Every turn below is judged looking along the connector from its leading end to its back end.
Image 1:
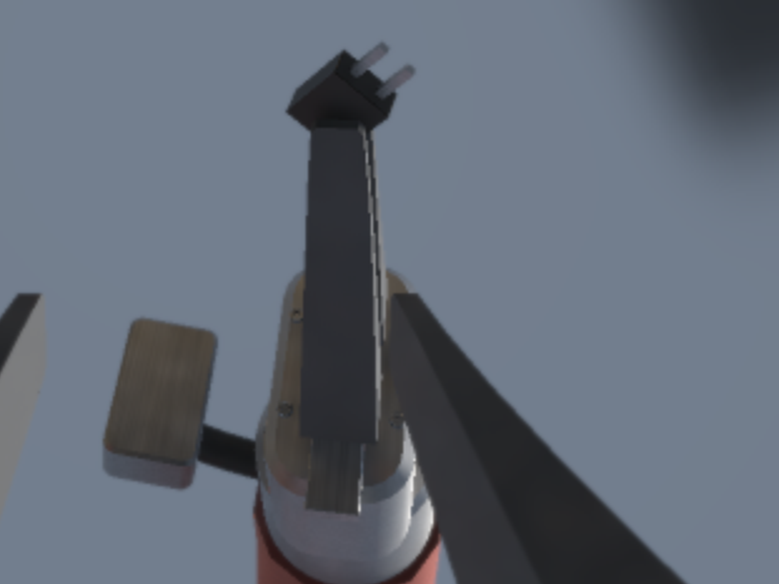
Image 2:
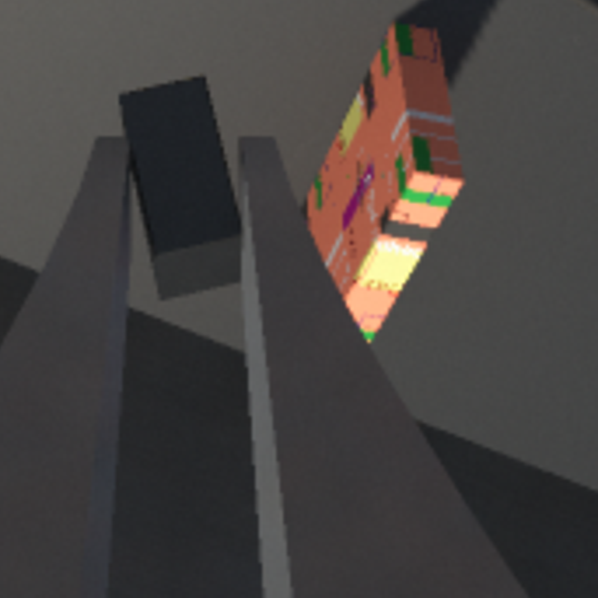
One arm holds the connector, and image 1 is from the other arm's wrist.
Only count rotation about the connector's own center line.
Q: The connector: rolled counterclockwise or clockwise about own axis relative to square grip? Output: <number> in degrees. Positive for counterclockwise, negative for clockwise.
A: -13
